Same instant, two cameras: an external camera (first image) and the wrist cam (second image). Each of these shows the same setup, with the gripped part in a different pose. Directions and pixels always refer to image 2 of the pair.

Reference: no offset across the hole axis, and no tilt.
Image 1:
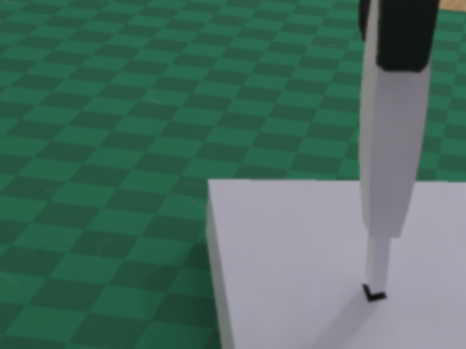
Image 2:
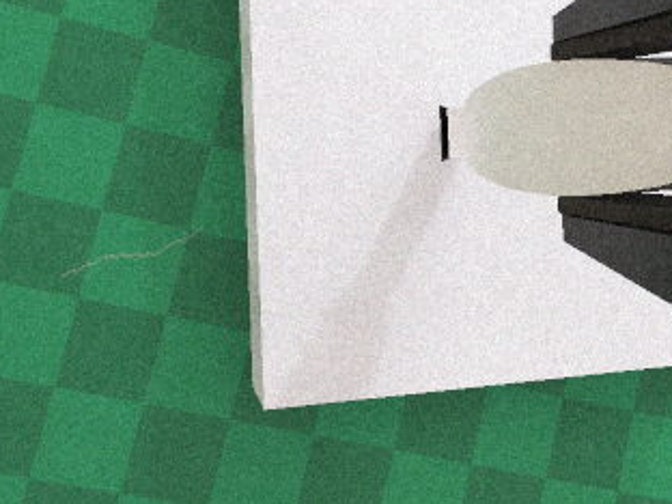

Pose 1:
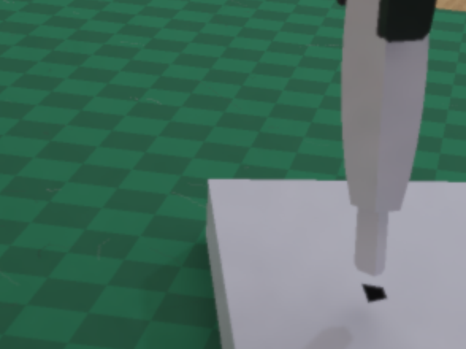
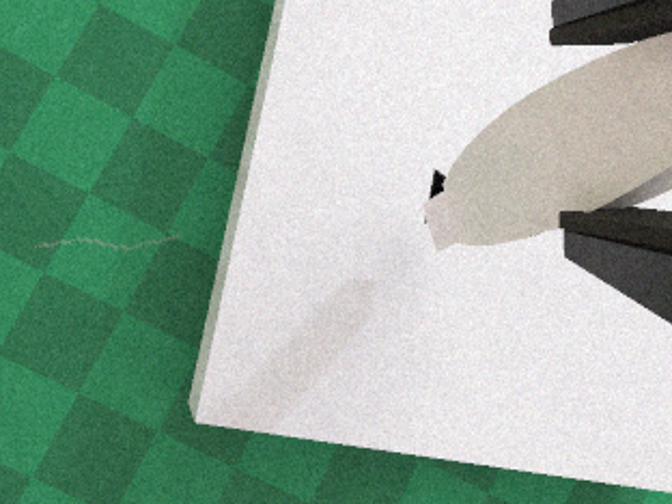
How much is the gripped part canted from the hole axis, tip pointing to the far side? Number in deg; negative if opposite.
-3
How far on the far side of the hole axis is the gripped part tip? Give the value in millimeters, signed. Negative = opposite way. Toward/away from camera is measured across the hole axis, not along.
-2.5

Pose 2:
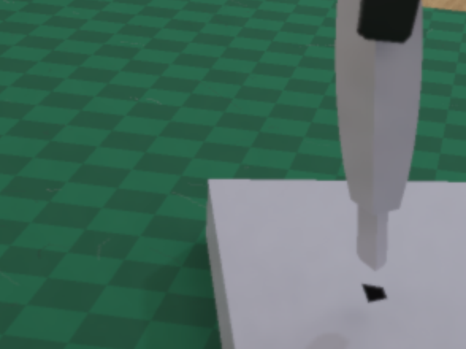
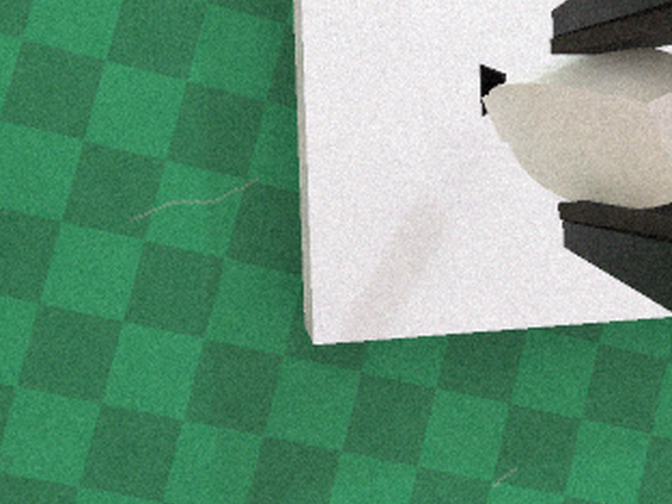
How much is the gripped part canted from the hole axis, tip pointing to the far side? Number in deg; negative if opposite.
4
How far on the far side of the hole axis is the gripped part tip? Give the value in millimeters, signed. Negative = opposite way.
-1.5

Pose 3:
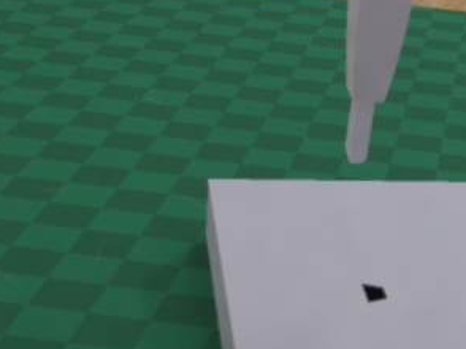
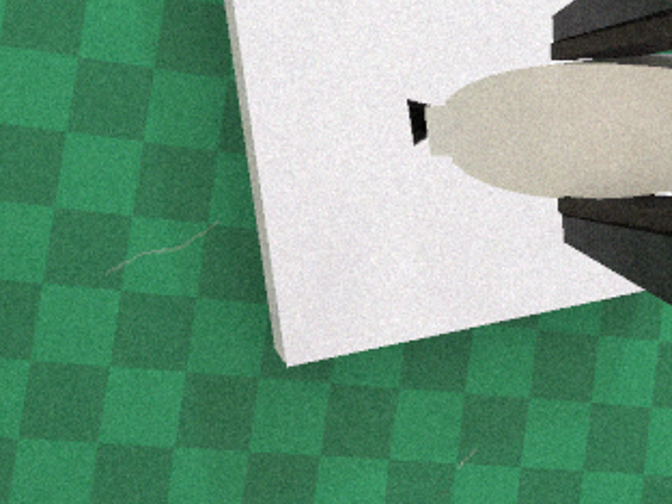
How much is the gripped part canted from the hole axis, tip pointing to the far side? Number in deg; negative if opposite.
-4
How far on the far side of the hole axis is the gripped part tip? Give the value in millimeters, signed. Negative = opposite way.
-5.5

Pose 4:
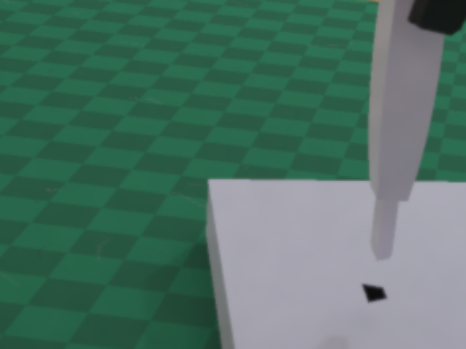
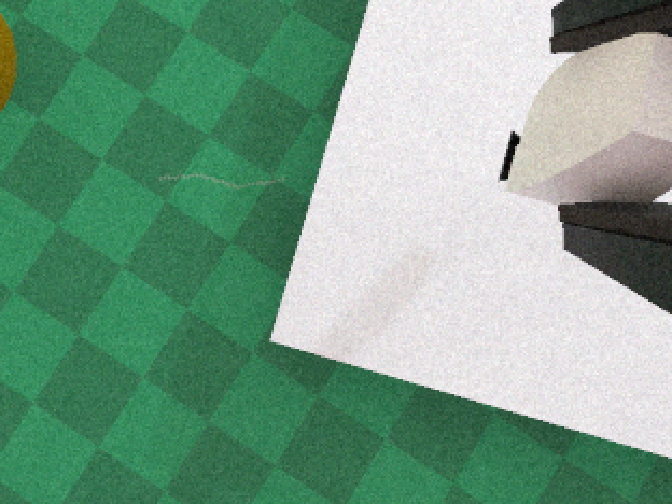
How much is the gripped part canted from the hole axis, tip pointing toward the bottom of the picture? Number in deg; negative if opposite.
2
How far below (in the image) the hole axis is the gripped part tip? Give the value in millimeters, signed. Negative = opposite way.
2.3

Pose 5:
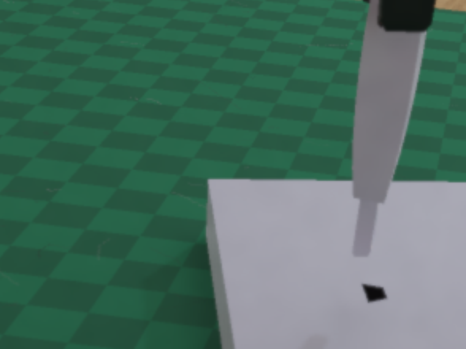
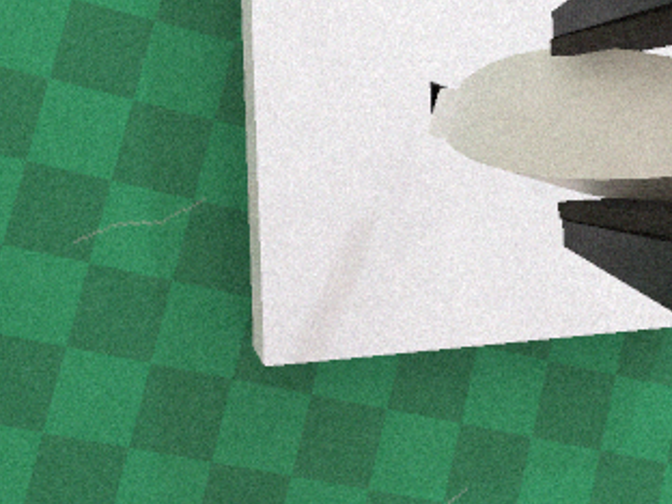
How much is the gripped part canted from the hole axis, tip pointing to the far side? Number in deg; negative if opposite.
-3
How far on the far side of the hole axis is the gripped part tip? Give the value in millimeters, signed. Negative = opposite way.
-3.3
